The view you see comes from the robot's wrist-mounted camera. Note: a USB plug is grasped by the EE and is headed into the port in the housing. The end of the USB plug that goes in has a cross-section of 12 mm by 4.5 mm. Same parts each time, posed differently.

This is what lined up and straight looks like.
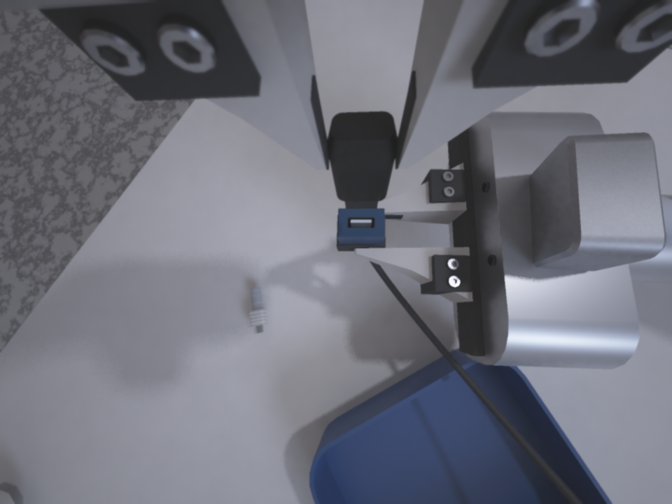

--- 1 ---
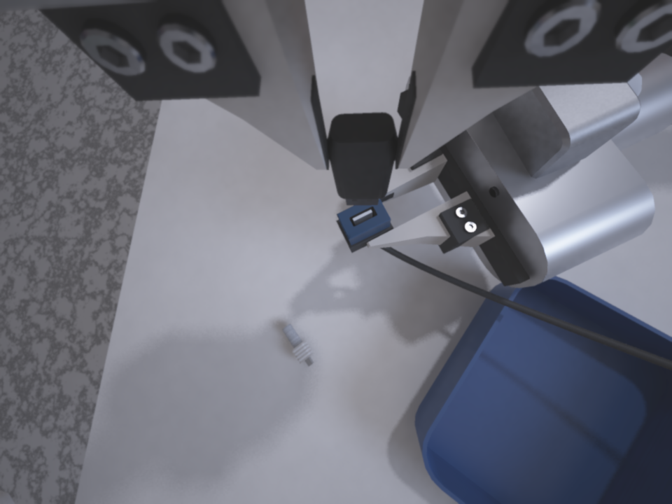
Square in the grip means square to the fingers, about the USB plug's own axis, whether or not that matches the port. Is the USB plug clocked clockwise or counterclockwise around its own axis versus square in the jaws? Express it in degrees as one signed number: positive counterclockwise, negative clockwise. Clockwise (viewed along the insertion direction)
0.1
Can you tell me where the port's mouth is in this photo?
(363, 216)
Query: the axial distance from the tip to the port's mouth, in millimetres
25.3 mm

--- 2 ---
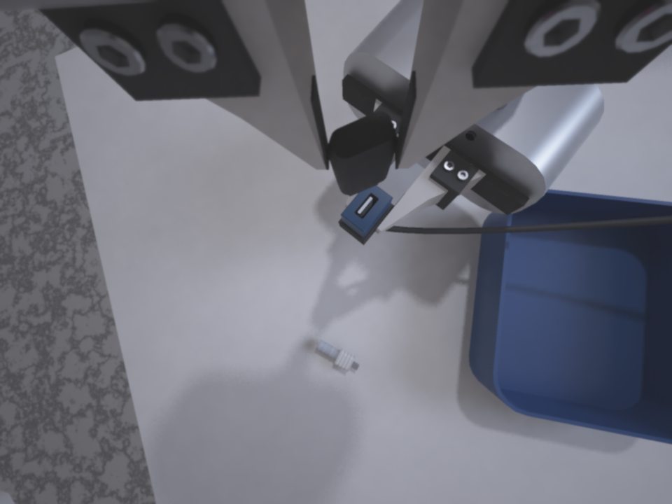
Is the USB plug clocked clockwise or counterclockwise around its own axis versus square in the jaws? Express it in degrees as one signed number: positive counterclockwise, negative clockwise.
22.8
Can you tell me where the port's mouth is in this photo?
(366, 205)
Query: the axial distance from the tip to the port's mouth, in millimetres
25.4 mm

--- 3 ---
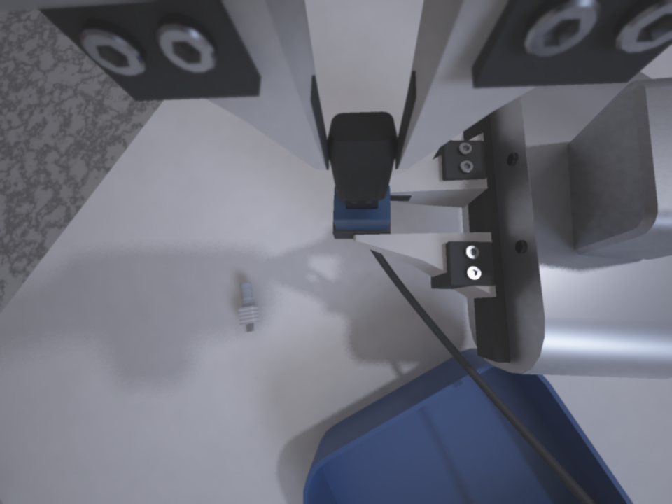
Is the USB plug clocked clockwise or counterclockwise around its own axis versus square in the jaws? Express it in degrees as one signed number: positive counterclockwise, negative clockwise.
0.0
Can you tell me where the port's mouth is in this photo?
(361, 202)
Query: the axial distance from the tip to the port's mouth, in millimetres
1.1 mm

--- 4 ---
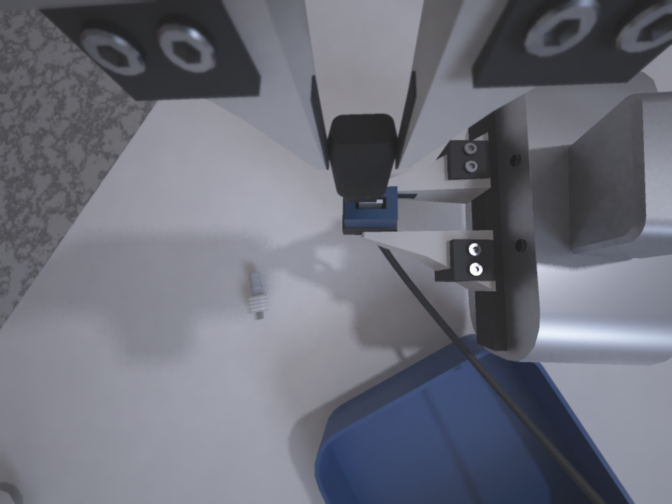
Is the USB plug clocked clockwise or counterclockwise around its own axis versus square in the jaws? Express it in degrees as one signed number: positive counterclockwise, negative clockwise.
0.0
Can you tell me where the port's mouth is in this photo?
(370, 202)
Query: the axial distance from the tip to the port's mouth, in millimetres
7.0 mm

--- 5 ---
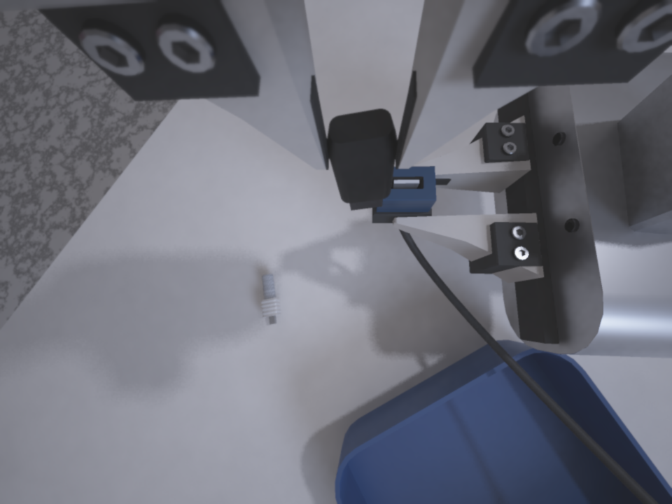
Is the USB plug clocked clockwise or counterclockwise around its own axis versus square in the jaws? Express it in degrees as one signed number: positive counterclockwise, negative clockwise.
6.9
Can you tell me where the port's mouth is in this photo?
(406, 182)
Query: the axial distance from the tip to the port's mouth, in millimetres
0.4 mm

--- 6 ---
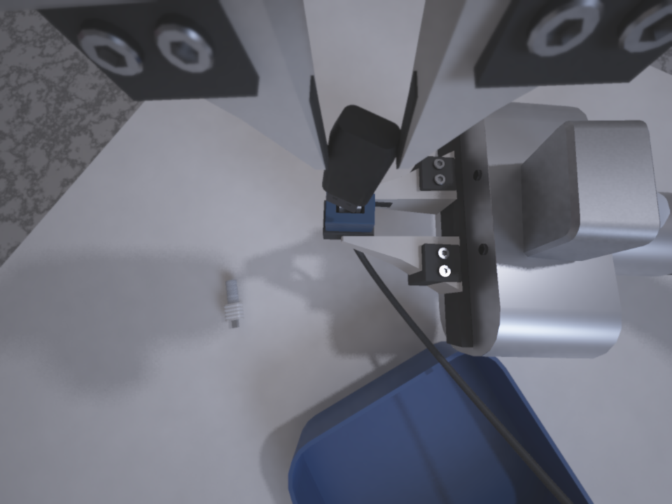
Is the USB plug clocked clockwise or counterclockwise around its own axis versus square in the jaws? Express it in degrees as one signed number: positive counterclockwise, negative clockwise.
-21.2
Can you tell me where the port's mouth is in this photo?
(350, 207)
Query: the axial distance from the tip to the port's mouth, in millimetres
15.2 mm

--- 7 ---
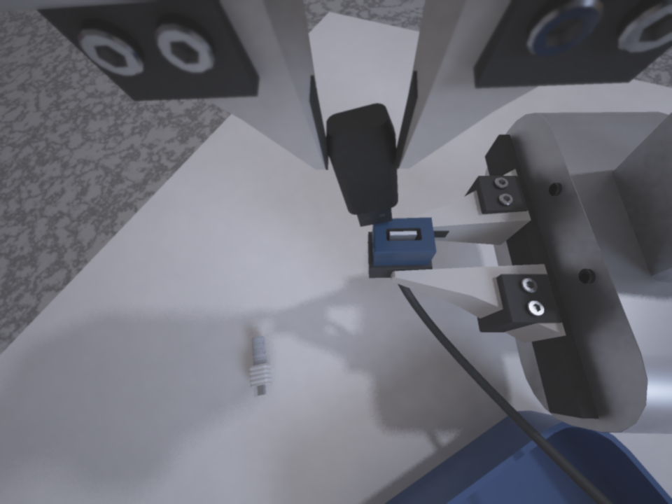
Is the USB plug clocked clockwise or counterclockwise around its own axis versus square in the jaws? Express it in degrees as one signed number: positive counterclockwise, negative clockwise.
7.9
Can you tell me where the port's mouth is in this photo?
(403, 234)
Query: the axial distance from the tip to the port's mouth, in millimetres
1.0 mm
